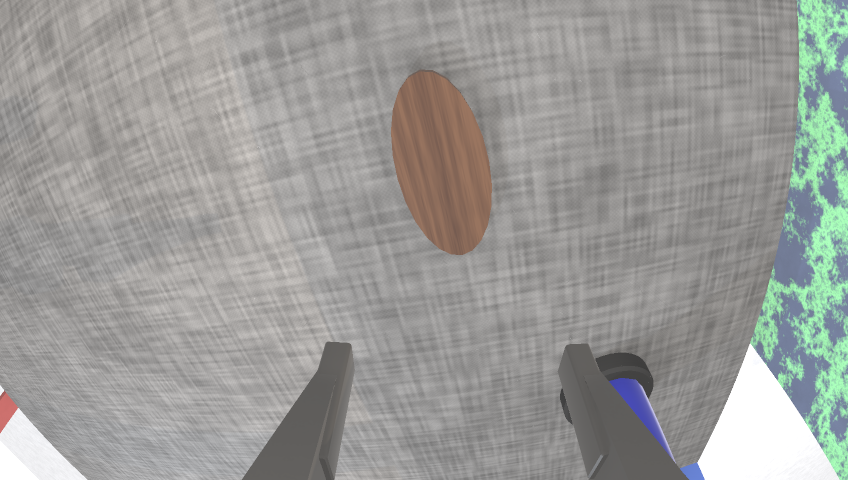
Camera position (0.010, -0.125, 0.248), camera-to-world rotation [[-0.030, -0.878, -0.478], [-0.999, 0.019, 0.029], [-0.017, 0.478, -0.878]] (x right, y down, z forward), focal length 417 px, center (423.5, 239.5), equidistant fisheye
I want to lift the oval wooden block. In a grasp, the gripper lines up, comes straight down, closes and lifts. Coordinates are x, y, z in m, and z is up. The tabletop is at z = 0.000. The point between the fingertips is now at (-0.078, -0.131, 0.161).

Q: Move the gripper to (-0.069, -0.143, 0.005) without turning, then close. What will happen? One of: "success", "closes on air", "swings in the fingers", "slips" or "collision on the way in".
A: collision on the way in

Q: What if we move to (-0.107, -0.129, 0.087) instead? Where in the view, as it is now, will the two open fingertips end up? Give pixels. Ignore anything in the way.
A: (380, 292) and (509, 294)

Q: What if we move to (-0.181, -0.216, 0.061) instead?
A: (532, 358) and (618, 354)

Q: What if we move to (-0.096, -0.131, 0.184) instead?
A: (351, 456) and (565, 454)

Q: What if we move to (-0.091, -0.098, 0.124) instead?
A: (290, 312) and (447, 318)

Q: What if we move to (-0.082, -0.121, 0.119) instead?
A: (346, 286) and (508, 289)

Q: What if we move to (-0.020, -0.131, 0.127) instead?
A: (350, 129) and (555, 135)

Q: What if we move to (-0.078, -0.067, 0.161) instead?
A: (172, 345) and (347, 363)

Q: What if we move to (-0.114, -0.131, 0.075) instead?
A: (388, 289) and (509, 291)
